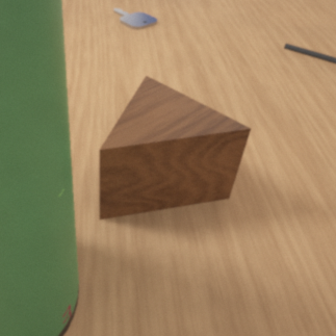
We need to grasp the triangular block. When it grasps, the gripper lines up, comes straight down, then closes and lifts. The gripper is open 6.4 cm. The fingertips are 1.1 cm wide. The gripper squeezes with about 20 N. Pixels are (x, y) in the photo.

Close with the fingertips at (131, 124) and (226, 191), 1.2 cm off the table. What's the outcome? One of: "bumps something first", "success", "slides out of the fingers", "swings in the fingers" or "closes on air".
success
